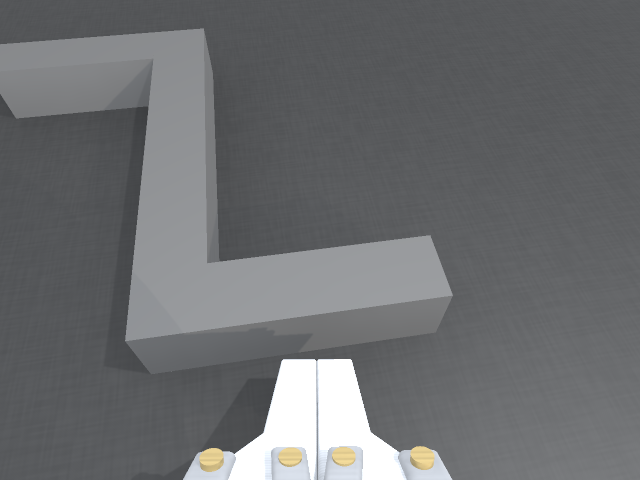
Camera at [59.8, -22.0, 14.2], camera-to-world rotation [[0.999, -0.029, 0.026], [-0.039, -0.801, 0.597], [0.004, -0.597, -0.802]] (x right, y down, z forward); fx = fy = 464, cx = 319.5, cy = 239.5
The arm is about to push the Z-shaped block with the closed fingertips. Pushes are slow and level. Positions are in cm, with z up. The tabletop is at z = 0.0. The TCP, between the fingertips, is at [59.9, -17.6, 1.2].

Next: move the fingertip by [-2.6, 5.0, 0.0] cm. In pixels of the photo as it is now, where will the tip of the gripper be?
[235, 248]

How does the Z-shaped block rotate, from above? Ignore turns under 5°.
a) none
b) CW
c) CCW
a

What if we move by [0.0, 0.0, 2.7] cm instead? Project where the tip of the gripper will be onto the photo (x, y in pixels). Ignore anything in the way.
[316, 352]
